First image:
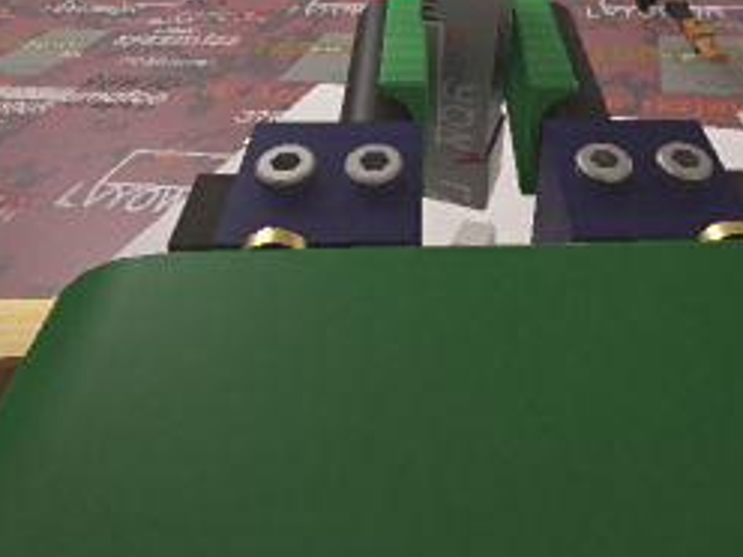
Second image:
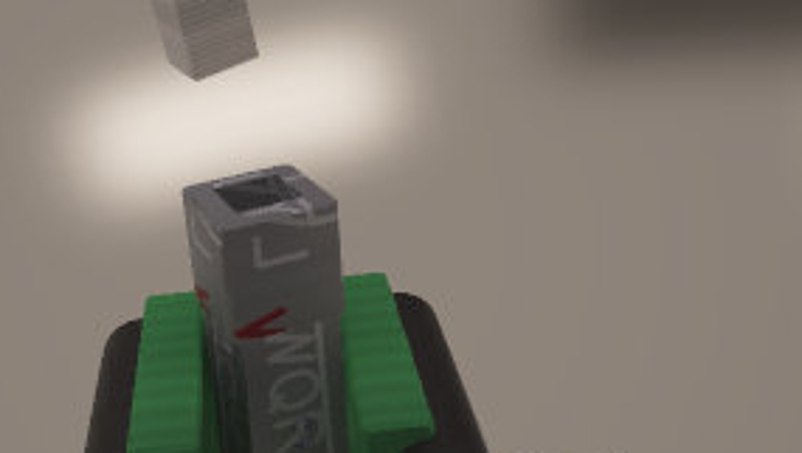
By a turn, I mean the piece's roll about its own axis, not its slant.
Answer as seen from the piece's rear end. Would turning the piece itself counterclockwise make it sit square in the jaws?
yes
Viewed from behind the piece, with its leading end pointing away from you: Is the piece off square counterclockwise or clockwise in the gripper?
clockwise
